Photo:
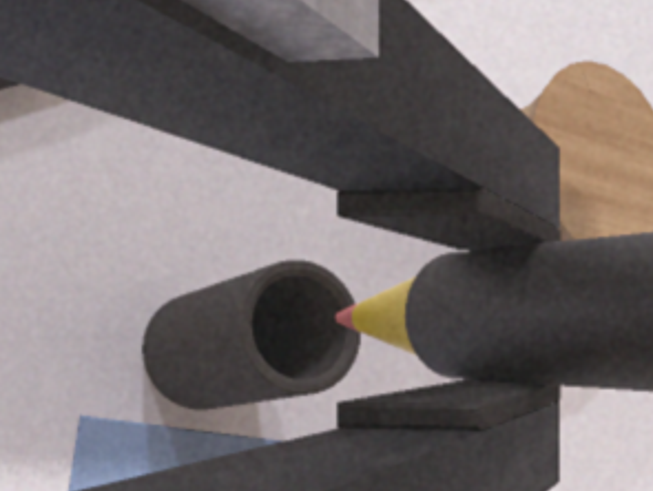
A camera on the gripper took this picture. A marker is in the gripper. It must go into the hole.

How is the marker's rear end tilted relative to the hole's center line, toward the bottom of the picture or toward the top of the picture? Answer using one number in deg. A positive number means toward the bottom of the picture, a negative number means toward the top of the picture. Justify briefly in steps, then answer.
Leading end at [340, 317]
50 mm back along its center line: [541, 314]
If it were straight, that would be at [559, 265]
The difference has a component of 42.9 px toward the bottom of the picture
At about 8.28 px/mm, that's 42.9 / 8.28 = 5.2 mm
Its rear end leans asin(5.2 / 50) = 6° that way, so its leading end points toward the top of the picture
Answer: 6

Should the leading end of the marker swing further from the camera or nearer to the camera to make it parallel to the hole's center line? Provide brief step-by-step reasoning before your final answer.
Leading end at [340, 317]
50 mm back along its center line: [541, 314]
If it were straight, that would be at [559, 265]
The difference has a component of 26.2 px nearer to the camera
At about 5.97 px/mm, that's 26.2 / 5.97 = 4.4 mm
Its rear end leans asin(4.4 / 50) = 5° that way, so its leading end points further from the camera
Answer: nearer

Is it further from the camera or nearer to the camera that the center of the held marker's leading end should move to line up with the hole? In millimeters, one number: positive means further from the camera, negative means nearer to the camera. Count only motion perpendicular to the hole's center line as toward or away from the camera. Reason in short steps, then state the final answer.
Leading end at [340, 317], hole at [303, 326]
Gap along the axis ≈ 11.3 mm
Pushed straight in, it lands at [304, 326]
Its miss has a component of 0.5 px further from the camera
Scale that way ≈ 5.39 px/mm
Offset = 0.5 / 5.39 = 0.1 mm
Answer: -0.1

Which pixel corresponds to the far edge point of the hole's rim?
[347, 316]

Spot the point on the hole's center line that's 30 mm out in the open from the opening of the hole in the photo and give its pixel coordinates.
[409, 301]

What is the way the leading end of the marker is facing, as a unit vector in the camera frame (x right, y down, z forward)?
[-0.64, 0.00, 0.77]
